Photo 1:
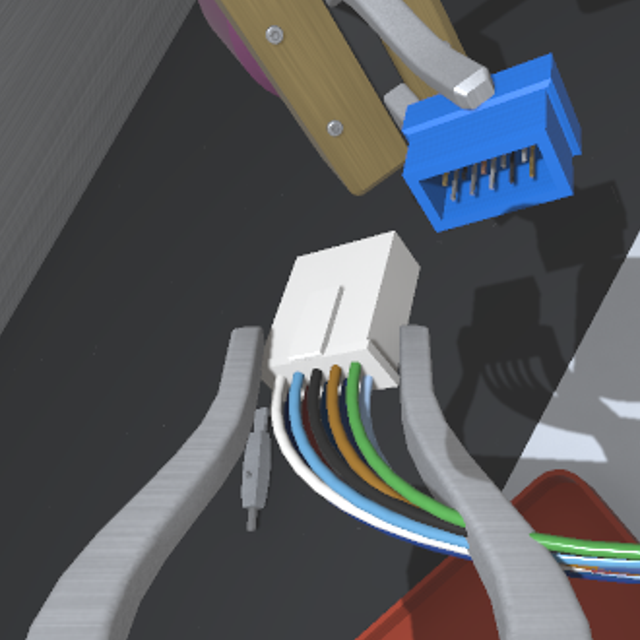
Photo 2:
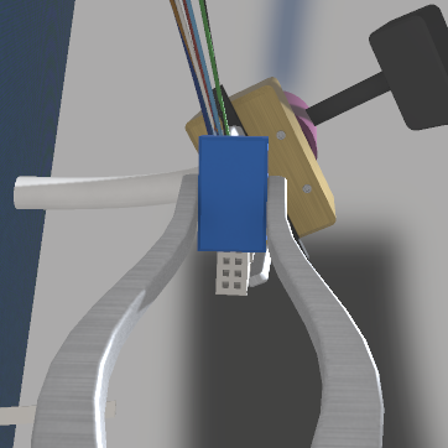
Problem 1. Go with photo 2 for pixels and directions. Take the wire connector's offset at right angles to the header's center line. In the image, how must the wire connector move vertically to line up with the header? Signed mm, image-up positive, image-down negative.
+29 mm
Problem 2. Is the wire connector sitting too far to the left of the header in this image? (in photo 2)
Yes
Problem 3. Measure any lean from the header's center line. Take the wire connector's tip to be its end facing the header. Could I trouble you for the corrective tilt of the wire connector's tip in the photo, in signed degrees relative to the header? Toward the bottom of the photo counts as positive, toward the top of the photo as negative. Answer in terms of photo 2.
+2.8°
